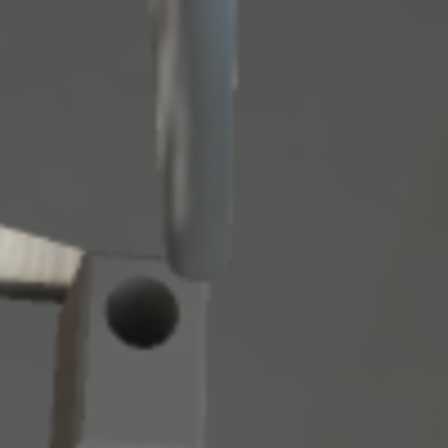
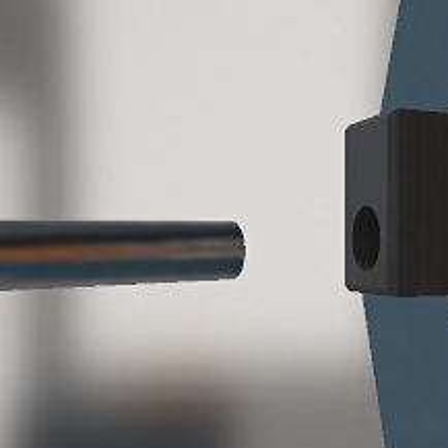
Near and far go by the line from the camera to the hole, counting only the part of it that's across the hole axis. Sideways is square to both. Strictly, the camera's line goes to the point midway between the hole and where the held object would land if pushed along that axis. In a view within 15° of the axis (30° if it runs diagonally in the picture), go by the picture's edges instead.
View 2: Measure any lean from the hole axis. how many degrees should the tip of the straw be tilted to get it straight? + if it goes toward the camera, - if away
+11°
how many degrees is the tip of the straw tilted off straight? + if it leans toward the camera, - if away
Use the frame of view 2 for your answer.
-11°
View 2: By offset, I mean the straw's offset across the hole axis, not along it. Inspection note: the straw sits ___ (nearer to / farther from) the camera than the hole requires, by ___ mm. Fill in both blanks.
Farther from, 4 mm
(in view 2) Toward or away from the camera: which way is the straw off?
Away from the camera
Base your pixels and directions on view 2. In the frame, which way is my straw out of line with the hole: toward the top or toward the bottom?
bottom
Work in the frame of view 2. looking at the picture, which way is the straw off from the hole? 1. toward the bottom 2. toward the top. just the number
1
